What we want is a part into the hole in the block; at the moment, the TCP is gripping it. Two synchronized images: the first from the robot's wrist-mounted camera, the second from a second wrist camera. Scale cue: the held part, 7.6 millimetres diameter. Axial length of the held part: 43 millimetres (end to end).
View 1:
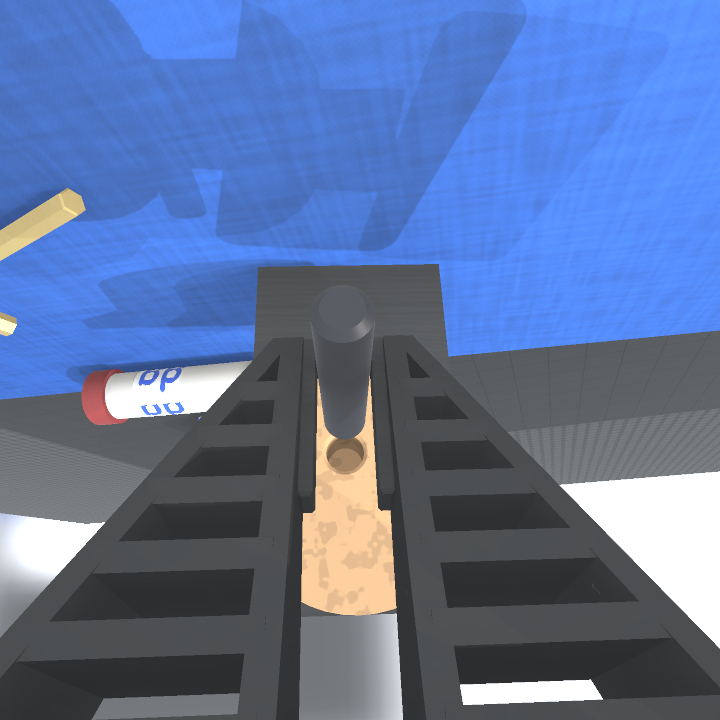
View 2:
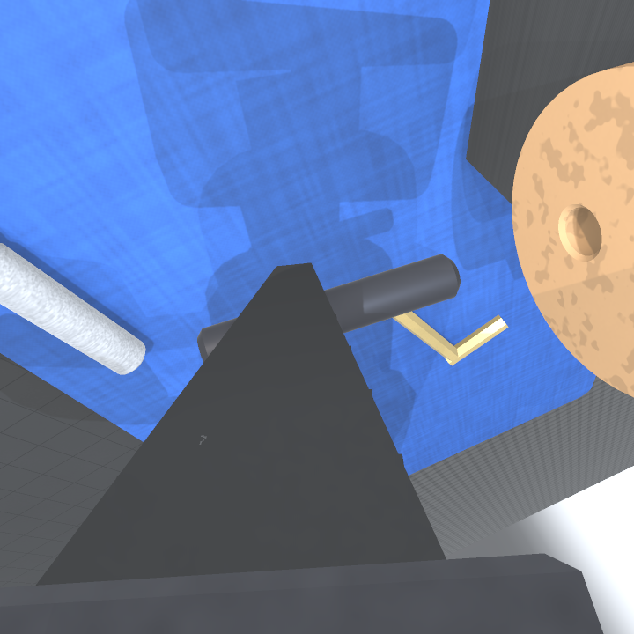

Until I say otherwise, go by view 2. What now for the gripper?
It's lined up and straight, so push it straight in.
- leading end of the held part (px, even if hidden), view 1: (344, 421)
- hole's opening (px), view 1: (345, 452)
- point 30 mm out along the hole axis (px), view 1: (344, 411)
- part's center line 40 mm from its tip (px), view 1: (342, 320)
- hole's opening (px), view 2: (578, 233)
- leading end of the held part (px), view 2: (452, 274)
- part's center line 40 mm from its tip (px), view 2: (220, 348)
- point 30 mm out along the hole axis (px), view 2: (420, 285)
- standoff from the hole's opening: 24.2 mm
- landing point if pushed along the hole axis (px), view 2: (578, 232)
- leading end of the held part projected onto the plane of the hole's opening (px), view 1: (345, 451)
